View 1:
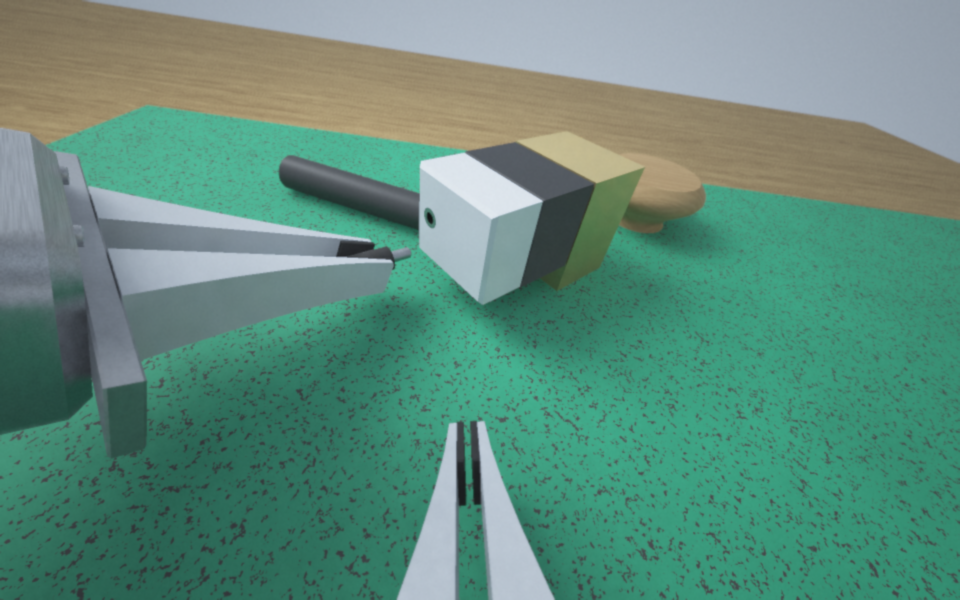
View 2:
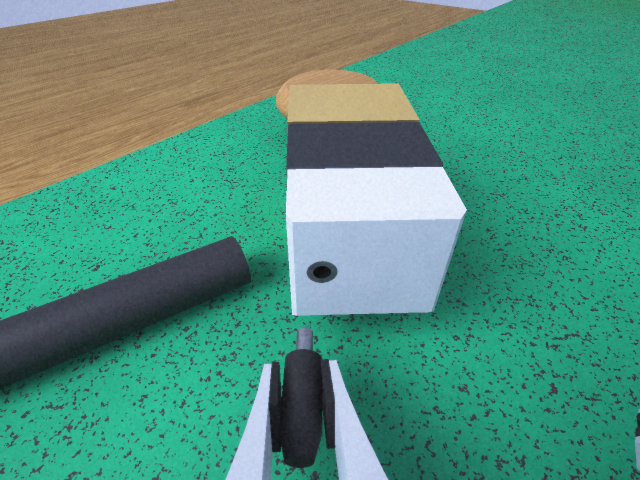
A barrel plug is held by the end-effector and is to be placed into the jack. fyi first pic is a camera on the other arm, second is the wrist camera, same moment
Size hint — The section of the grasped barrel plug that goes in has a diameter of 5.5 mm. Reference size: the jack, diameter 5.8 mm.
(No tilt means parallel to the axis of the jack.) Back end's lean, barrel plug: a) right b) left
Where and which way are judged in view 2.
b
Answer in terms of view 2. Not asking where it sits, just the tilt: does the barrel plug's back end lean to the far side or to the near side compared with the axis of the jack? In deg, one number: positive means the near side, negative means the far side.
+1
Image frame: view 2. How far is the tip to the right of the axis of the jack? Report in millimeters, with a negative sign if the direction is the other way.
-6
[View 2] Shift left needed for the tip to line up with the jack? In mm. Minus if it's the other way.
-6
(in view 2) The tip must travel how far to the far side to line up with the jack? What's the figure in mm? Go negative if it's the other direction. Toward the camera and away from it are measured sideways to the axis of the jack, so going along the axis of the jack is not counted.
-20
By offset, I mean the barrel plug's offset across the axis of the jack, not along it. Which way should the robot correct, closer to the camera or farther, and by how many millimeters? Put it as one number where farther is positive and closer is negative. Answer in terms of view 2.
-20 mm
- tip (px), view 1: (409, 252)
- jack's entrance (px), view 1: (429, 218)
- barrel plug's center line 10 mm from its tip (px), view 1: (391, 257)
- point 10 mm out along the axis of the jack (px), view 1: (411, 223)
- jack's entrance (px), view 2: (322, 272)
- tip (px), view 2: (305, 330)
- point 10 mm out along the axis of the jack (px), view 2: (323, 296)
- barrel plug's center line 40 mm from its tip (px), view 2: (299, 461)
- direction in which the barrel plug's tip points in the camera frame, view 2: [0.02, -0.64, 0.77]
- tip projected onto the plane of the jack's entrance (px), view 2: (304, 312)
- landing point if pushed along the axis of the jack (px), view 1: (422, 247)
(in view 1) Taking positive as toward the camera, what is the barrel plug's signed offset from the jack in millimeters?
-17 mm
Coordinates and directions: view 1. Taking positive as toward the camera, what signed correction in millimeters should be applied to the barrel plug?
+17 mm
